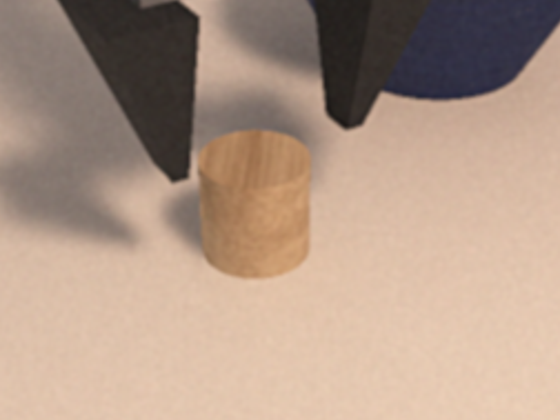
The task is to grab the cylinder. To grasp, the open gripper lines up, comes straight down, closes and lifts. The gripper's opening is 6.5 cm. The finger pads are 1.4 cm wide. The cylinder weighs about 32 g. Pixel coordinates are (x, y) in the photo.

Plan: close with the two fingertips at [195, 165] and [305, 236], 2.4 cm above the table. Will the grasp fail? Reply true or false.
false
